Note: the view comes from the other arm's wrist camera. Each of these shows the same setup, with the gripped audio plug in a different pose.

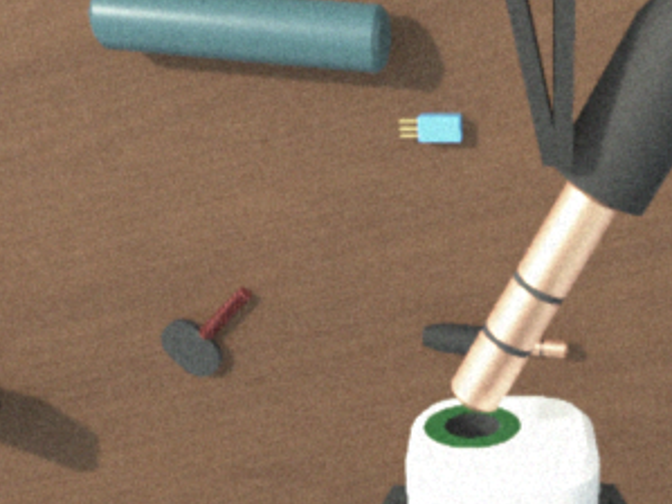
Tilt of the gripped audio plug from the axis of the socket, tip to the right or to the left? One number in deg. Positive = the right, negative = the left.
-29
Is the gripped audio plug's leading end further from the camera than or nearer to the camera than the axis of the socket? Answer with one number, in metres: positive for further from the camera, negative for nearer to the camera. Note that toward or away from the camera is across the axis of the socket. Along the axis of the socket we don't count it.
-0.0022
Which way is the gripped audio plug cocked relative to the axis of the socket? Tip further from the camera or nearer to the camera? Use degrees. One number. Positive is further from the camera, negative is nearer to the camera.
4

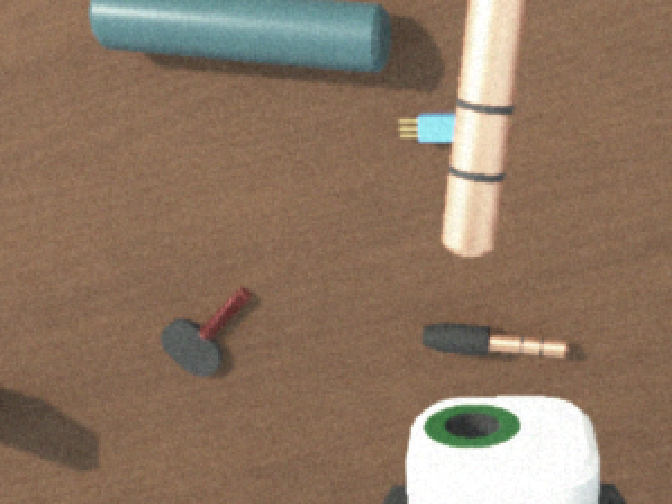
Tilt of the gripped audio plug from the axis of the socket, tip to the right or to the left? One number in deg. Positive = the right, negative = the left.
-8
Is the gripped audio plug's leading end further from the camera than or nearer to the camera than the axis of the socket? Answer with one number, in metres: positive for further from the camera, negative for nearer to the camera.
0.0015
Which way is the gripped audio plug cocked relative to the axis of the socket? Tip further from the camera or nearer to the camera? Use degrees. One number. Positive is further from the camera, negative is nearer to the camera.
1

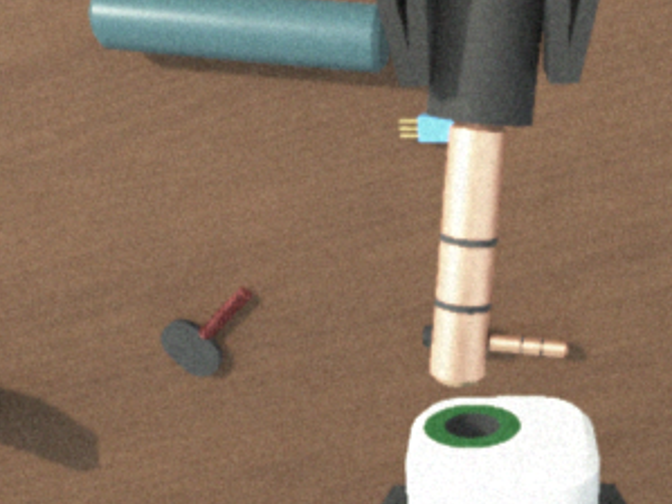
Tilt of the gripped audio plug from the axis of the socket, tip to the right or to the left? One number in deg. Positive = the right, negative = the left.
-6
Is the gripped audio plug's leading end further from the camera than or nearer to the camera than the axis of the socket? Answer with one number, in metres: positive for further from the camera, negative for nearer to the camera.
-0.0042
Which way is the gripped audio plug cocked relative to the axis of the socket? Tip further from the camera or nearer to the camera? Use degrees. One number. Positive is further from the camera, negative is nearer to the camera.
-4

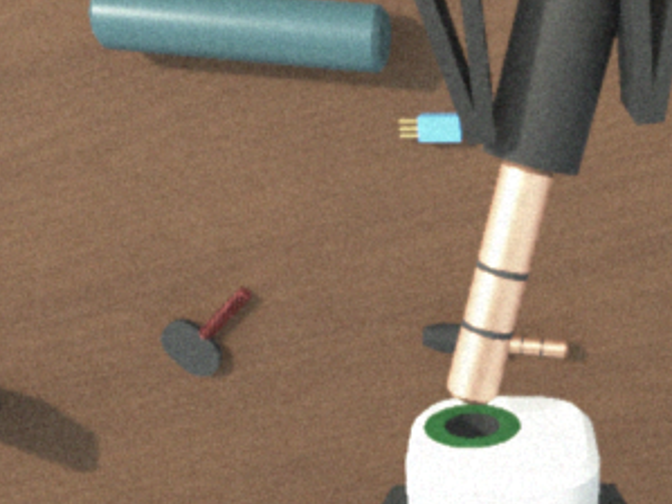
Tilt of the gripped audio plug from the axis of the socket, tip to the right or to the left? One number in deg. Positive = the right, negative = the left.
-15
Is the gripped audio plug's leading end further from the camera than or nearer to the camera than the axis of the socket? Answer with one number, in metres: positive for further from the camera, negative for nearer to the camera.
0.0013
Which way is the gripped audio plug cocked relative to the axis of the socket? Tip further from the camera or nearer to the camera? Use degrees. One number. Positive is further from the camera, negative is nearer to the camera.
-5

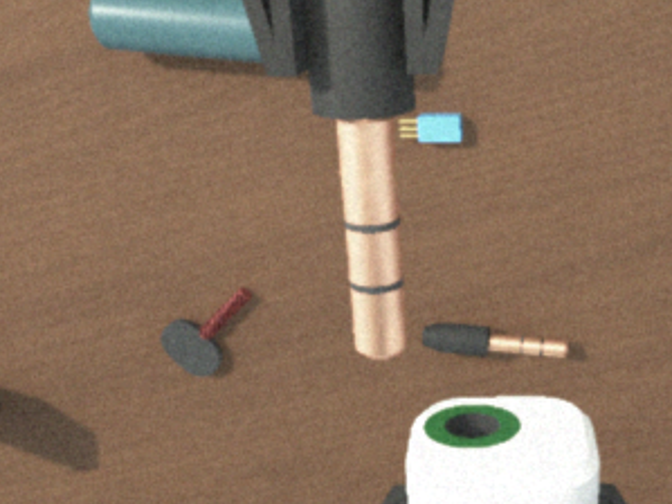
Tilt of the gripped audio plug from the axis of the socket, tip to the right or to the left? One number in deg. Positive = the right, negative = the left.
0
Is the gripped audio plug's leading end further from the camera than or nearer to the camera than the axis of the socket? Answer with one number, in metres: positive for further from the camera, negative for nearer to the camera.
0.0042
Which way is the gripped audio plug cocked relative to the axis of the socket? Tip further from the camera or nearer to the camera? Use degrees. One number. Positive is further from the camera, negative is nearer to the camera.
3

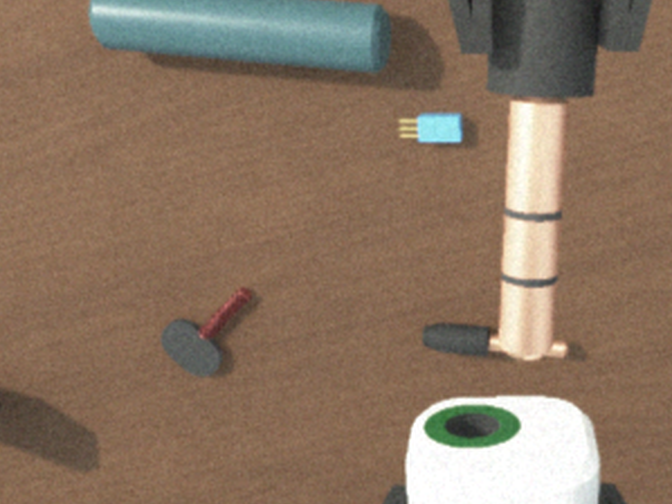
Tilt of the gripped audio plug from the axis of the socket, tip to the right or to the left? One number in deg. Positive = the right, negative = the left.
-3
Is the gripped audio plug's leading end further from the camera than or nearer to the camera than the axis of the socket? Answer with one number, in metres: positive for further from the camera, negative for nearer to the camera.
-0.0024
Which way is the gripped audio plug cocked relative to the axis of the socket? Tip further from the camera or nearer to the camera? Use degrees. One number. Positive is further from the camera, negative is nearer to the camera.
-2

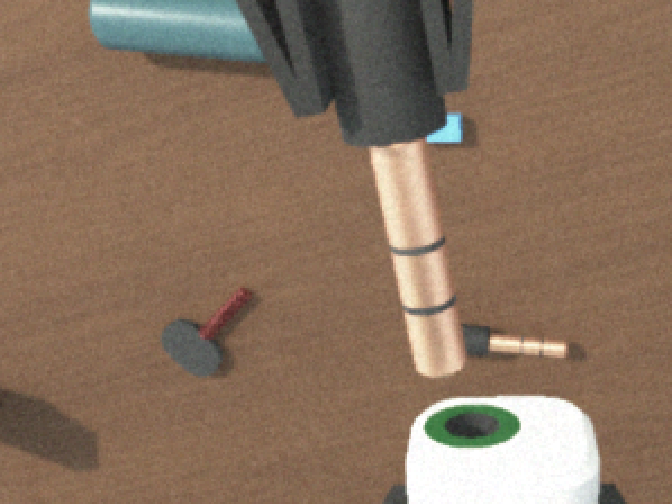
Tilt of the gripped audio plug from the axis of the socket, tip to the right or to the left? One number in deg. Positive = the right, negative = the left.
8
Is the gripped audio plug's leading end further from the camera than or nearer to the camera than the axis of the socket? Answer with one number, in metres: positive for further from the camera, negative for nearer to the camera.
0.0006
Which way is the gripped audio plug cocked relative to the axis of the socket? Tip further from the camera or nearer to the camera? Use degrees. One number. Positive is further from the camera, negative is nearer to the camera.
6

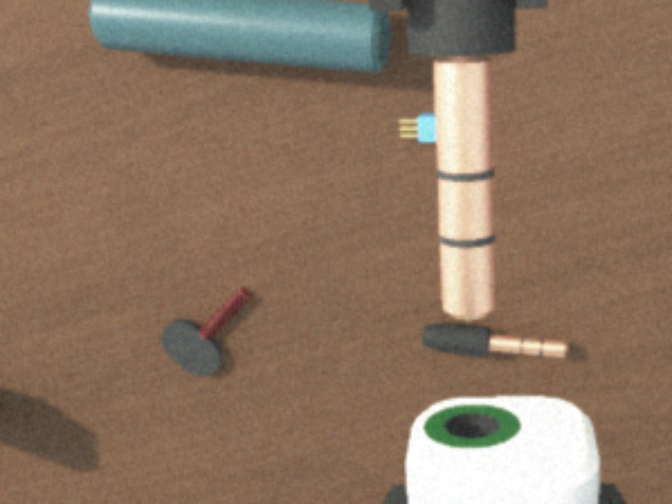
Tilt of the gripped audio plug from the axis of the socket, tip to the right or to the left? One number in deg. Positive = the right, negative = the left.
0
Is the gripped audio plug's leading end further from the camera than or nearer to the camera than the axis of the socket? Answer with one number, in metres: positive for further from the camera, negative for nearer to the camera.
0.0000
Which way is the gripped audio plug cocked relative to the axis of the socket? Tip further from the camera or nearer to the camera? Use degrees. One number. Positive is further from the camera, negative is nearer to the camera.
0
